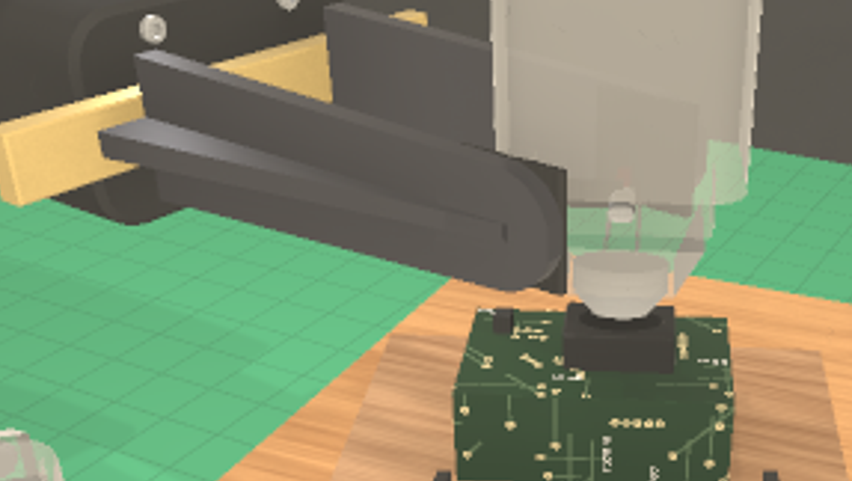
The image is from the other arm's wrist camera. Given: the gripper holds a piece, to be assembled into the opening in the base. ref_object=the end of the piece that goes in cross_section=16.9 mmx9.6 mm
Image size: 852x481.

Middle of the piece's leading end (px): (620, 311)
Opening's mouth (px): (620, 319)
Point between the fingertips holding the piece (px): (634, 196)
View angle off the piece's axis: 64°
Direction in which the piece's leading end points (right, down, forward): [-0.03, 0.85, 0.53]
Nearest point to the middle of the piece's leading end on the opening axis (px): (621, 264)
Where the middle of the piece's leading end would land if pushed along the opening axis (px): (618, 369)
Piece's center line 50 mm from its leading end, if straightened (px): (627, 30)
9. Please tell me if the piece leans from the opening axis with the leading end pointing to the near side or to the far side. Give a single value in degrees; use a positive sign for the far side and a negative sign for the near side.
0
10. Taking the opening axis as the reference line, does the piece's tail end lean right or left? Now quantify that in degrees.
0°
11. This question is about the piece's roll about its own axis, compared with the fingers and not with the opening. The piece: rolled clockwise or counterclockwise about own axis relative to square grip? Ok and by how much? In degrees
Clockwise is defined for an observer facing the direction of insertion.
Counterclockwise, 31°
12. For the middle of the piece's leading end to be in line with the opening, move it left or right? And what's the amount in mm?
0 mm
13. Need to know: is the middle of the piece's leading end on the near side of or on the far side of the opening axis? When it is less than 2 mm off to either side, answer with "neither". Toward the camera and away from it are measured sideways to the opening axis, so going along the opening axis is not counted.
Near side
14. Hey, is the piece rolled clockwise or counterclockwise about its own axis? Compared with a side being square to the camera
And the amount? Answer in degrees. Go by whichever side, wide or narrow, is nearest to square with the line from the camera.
Clockwise, 1°
